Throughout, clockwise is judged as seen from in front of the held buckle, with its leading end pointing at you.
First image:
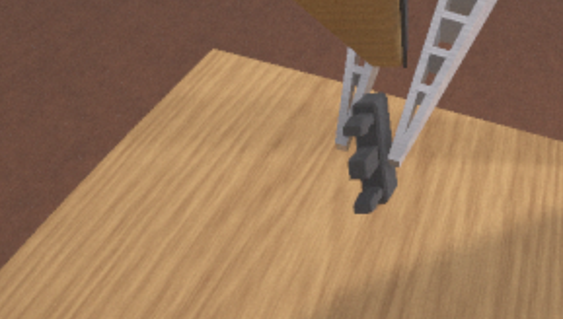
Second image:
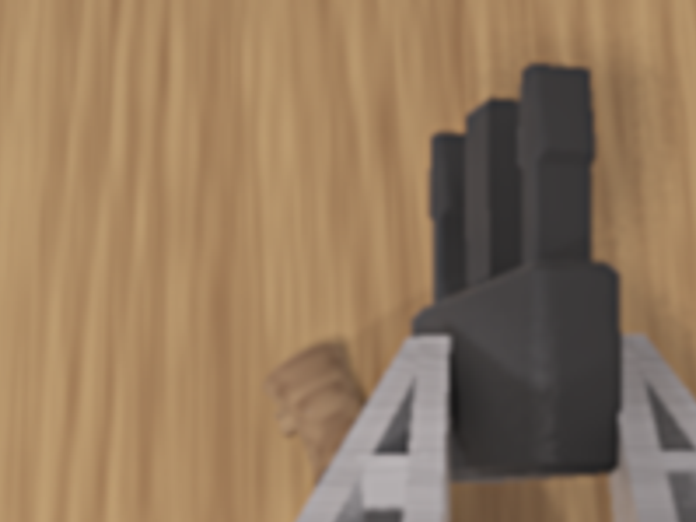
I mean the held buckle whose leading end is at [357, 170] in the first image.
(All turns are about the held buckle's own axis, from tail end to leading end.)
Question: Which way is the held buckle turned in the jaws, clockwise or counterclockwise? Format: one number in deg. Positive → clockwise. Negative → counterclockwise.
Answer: -21

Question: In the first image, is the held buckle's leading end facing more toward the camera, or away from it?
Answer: Toward
